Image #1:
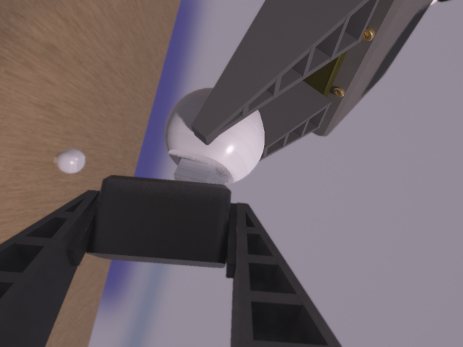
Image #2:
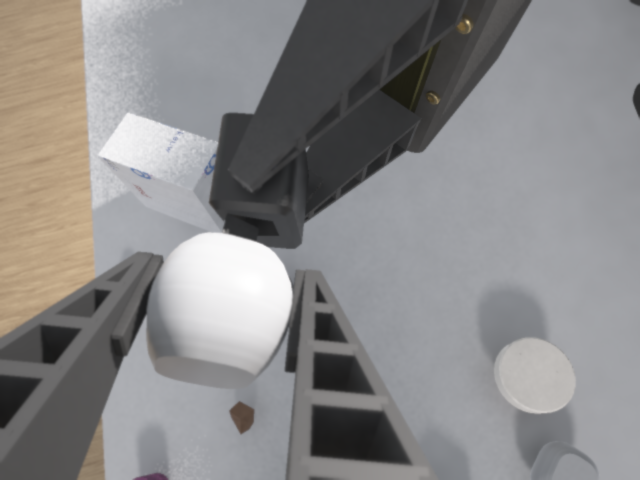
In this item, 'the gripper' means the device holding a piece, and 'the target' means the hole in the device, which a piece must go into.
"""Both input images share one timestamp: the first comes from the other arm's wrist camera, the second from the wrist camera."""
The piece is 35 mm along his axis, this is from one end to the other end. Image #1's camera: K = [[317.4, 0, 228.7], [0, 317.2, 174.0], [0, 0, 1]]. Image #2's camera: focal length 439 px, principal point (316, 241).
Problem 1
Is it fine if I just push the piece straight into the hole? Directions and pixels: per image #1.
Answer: Not yet. Swing the piece's back end 17.2° left, pivoting on its tip. Roll it 19.5° counterclockwise, as seen from its back end. Move the piece 2 mm left and 4 mm toward the camera. Then push it straight in.
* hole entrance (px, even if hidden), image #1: (185, 189)
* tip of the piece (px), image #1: (192, 185)
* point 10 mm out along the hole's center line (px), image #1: (188, 162)
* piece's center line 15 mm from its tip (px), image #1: (209, 149)
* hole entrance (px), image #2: (256, 227)
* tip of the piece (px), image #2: (237, 235)
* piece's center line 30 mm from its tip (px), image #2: (209, 351)
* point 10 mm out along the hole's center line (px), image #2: (251, 265)
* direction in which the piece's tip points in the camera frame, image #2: [0.11, -0.85, 0.51]
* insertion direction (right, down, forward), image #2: [0.09, -0.97, 0.23]
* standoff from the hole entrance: 3 mm
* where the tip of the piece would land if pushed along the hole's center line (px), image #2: (239, 223)
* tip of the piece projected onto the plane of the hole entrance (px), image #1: (191, 193)
